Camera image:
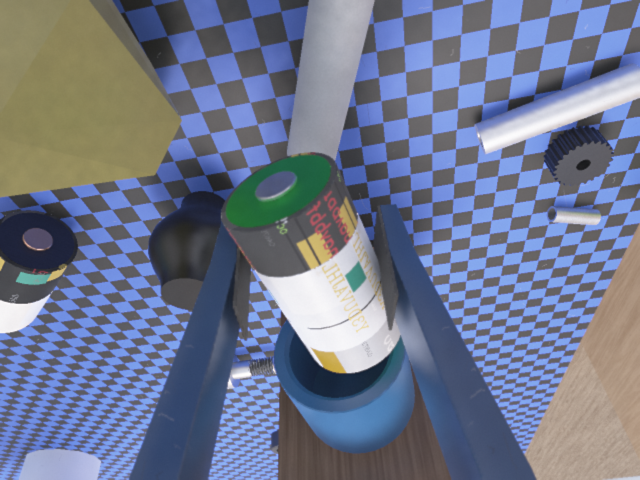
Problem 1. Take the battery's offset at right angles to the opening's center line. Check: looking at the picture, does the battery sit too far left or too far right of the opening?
Too far right

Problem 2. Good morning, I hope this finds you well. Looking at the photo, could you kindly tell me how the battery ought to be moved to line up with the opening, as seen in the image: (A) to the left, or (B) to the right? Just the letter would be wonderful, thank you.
A

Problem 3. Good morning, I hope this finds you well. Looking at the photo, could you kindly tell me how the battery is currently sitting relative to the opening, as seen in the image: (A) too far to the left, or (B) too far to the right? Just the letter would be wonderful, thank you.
B

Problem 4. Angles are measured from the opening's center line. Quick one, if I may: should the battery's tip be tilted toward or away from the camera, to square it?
Away

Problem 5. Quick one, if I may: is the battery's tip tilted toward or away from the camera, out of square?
Toward

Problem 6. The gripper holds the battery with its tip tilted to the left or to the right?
The tip is tilted to the right.

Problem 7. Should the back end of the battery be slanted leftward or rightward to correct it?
It should be slanted rightward.
